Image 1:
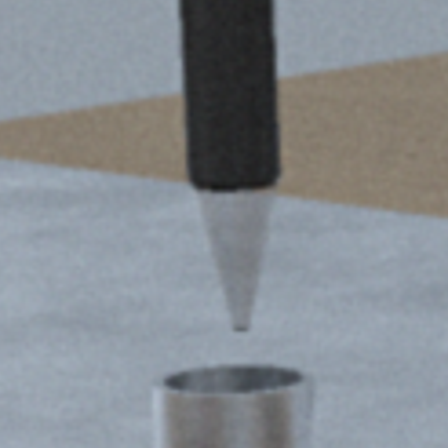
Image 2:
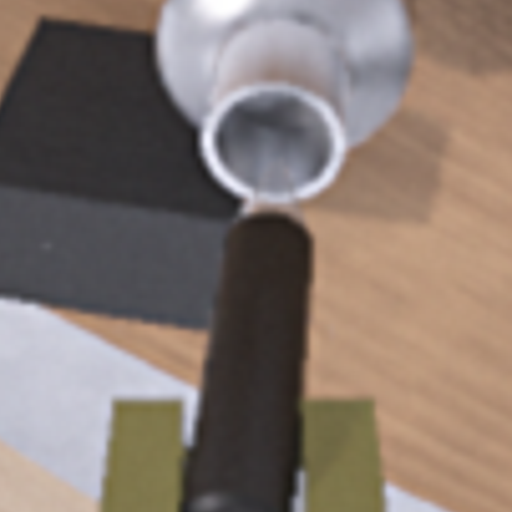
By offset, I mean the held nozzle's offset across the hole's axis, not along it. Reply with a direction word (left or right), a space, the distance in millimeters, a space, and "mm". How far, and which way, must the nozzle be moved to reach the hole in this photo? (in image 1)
left 1.4 mm
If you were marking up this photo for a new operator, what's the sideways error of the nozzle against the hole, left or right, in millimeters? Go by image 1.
Right, 1.4 mm
